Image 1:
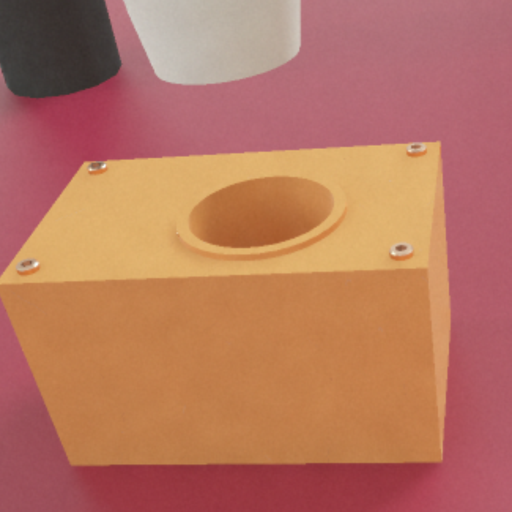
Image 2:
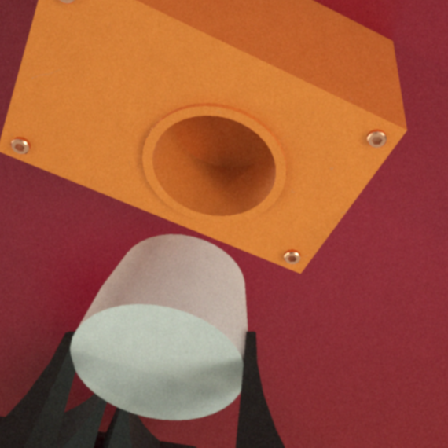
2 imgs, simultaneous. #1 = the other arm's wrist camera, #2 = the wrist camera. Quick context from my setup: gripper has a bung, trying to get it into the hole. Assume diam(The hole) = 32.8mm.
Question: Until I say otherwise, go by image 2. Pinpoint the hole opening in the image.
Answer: [214, 168]
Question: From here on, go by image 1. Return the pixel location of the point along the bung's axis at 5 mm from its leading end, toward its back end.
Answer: [221, 30]
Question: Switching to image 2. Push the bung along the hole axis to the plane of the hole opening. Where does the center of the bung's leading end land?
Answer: [209, 186]
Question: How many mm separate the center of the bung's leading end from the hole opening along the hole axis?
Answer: 35.5 mm
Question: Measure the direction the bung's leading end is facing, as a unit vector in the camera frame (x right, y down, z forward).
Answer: [0.07, -0.56, 0.83]
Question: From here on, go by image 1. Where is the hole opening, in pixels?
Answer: [261, 210]
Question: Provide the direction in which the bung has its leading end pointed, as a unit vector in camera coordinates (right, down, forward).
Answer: [0.13, 0.77, 0.62]
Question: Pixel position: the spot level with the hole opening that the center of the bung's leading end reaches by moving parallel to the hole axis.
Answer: [260, 223]
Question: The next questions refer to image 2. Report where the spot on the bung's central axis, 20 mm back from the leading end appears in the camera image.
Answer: [161, 354]
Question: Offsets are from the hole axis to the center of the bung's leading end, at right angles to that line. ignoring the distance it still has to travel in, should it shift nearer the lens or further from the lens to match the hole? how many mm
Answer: nearer the lens, 6.2 mm
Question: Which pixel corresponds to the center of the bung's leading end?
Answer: [182, 282]
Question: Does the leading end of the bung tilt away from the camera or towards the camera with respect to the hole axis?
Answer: away
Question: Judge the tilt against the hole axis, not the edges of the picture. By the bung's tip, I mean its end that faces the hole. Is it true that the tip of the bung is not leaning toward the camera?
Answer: Yes
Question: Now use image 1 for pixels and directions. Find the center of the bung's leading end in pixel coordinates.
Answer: [227, 57]
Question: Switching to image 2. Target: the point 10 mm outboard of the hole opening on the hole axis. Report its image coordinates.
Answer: [207, 192]
